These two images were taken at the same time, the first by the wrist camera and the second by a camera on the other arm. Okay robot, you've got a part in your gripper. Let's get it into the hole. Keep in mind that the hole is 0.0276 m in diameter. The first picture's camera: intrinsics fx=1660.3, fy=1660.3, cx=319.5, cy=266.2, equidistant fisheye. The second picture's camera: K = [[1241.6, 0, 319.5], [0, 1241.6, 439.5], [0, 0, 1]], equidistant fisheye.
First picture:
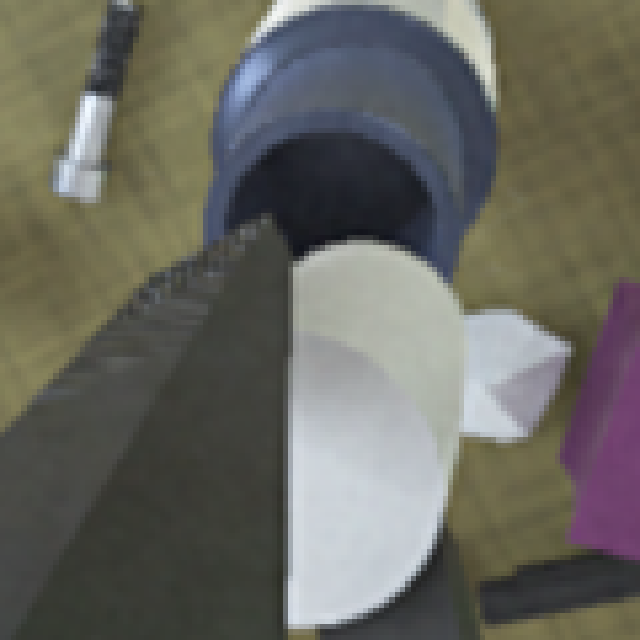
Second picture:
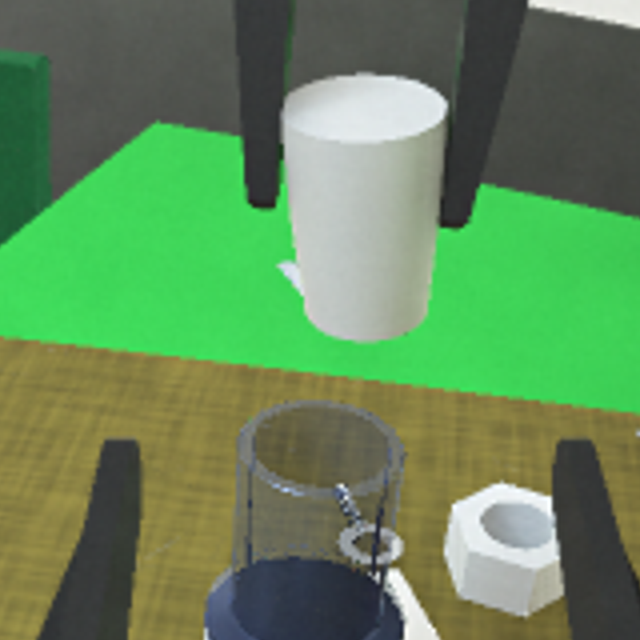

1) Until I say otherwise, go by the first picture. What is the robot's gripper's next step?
Tilt the part's back end 7° to the right, pivoting on its tip. Shift the part 7 mm to the left and 2 mm nearer to the camera. Then slide it straight in.
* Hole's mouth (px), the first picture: [330, 235]
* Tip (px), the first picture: [365, 343]
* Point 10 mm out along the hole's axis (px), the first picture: [324, 259]
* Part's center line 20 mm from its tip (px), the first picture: [329, 403]
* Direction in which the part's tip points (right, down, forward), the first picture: [0.20, -0.25, 0.95]
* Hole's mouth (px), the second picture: [321, 445]
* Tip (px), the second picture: [366, 306]
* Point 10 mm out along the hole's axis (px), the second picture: [326, 403]
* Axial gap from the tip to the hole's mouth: 30 mm
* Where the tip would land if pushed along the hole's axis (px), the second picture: [351, 437]
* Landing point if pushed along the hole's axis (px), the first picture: [378, 259]
